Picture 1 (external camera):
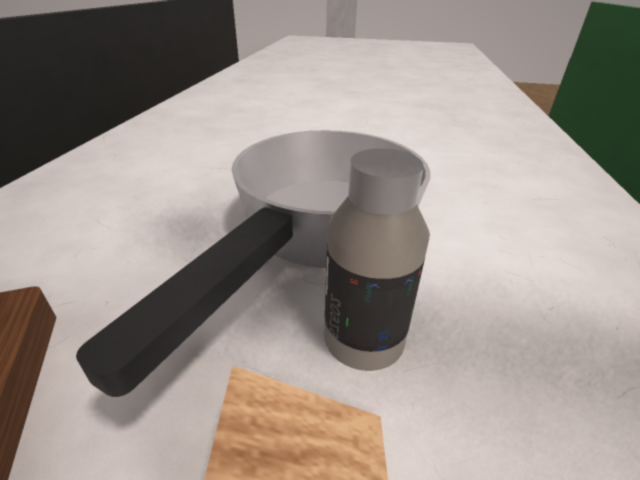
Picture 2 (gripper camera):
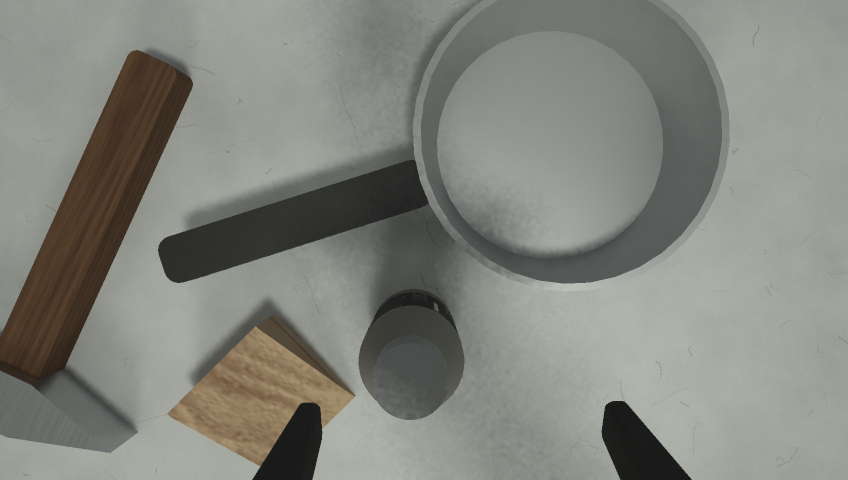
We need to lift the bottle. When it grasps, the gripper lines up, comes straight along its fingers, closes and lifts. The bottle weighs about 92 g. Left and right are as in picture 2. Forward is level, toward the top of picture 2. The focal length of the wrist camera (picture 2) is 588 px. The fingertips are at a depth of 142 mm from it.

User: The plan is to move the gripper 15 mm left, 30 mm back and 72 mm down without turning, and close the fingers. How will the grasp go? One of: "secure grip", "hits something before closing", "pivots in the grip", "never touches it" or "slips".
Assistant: never touches it
